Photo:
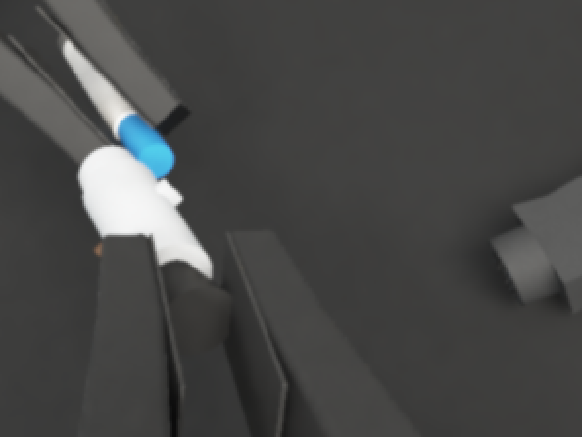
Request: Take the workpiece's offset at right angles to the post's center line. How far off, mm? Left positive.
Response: 12.4 mm
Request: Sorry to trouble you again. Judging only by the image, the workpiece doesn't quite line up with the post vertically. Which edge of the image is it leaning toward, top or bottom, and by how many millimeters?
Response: Bottom, 1.0 mm
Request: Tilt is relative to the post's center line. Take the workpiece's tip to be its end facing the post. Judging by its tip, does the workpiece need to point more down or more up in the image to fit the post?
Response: down
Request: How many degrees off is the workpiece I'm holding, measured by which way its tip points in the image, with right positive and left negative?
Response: -2.6°
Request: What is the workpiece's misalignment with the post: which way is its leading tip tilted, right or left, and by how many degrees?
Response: Left, 2.6 degrees
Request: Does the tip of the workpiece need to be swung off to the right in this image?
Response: Yes.
